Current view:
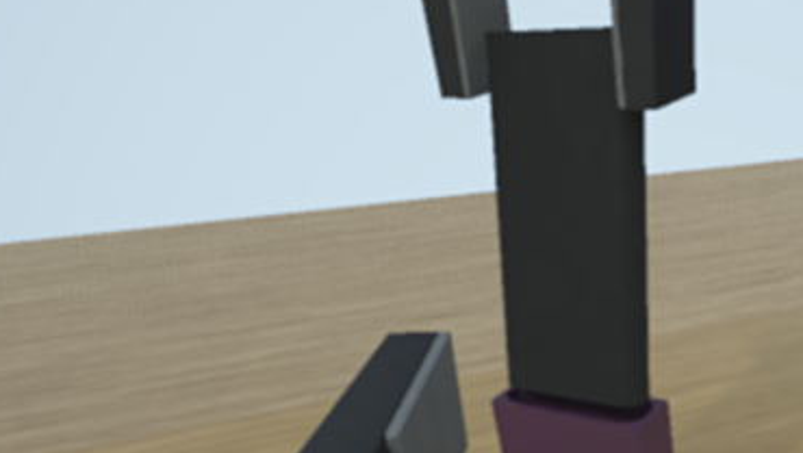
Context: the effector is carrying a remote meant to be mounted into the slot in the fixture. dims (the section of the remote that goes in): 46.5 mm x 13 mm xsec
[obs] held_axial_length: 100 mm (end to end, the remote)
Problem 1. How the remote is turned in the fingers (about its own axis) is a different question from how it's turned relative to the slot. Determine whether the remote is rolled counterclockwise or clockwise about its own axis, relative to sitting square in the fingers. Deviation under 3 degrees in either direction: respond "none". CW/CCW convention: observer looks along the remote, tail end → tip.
none

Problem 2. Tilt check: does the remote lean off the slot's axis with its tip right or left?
Left

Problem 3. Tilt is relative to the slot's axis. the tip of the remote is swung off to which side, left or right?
left

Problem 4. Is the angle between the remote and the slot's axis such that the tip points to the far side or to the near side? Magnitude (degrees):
Near side, 9 degrees

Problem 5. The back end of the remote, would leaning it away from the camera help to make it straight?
No
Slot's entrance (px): (578, 400)
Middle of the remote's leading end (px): (577, 390)
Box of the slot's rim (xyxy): [507, 380, 653, 422]
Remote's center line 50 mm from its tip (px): (570, 220)
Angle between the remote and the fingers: 11 degrees
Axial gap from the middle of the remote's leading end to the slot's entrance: 3.1 mm
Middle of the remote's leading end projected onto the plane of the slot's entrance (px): (578, 399)
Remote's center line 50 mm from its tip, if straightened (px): (552, 228)
